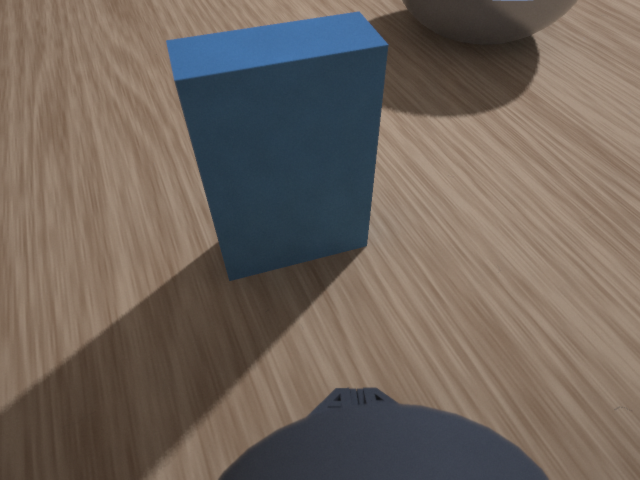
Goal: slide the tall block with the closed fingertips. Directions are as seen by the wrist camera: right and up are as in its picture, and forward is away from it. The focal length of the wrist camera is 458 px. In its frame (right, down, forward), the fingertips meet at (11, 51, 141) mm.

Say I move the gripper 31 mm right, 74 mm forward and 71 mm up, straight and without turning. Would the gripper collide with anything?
Yes
